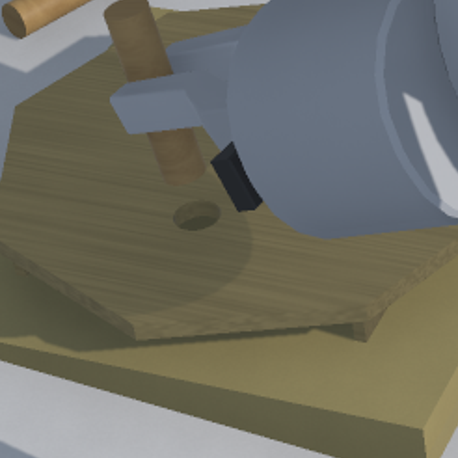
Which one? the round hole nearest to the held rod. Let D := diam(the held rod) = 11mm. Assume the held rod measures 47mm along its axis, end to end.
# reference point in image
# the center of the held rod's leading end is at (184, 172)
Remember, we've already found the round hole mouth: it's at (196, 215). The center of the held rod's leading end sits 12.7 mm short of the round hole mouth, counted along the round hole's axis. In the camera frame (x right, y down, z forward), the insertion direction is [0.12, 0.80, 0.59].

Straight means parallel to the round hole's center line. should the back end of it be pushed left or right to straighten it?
right
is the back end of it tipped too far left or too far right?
left
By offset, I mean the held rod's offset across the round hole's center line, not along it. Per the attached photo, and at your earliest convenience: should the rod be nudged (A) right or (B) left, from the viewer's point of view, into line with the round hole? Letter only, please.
A
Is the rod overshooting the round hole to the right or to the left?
left
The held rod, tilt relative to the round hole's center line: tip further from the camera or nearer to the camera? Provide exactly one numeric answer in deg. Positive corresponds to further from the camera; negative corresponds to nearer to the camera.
-6
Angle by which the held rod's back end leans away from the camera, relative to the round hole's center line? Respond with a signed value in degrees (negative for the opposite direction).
6
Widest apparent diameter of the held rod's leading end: 45 px
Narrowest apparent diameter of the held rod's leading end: 22 px
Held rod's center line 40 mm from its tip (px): (134, 33)
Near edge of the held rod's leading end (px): (186, 184)
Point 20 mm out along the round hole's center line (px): (184, 150)
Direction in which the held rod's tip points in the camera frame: [0.26, 0.82, 0.51]
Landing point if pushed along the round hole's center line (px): (192, 213)
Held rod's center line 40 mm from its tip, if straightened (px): (159, 36)
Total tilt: 10°
